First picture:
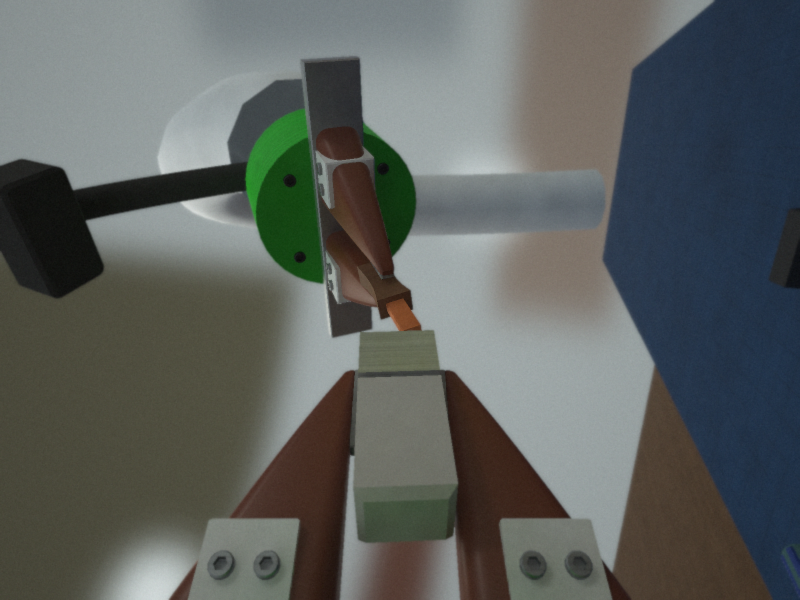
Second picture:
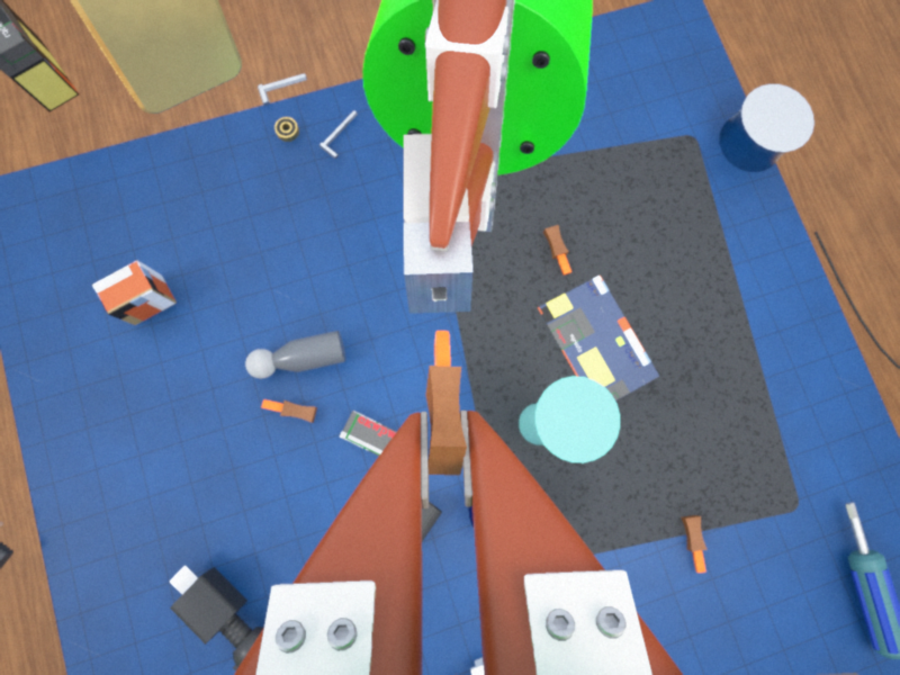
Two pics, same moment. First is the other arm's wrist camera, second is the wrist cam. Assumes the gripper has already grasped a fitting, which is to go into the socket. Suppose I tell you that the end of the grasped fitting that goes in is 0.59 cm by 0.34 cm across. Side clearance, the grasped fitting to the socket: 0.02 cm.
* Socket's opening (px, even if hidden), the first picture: (397, 355)
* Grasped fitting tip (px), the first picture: (412, 332)
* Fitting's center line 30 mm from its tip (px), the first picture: (380, 280)
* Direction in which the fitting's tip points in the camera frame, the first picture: [0.34, 0.52, -0.78]
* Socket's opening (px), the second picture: (439, 293)
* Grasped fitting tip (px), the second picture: (441, 338)
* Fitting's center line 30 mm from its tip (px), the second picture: (445, 435)
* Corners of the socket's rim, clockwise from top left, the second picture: (431, 287), (446, 287), (446, 300), (432, 300)
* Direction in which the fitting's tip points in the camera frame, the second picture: [-0.04, -0.71, 0.70]
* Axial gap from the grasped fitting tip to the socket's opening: 10.6 mm
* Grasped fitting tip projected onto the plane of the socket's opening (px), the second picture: (440, 303)
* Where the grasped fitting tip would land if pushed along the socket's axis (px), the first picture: (414, 355)
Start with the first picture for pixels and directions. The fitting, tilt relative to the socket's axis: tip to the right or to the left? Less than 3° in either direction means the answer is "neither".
Right
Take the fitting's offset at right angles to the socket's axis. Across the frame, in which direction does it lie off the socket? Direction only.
right
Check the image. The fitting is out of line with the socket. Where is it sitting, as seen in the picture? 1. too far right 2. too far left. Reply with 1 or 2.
1
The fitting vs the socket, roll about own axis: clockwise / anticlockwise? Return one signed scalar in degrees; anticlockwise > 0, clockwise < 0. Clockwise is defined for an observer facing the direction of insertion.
-7
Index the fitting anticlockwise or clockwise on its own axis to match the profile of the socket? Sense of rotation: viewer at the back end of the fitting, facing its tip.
Anticlockwise
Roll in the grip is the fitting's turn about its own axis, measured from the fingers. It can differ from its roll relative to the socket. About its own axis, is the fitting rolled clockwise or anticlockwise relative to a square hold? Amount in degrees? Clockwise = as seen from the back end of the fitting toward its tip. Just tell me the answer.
Clockwise, 7°
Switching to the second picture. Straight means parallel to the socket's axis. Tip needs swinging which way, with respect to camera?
Toward the camera.
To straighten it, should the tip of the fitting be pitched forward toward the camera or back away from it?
The tip should be pitched forward toward the camera.
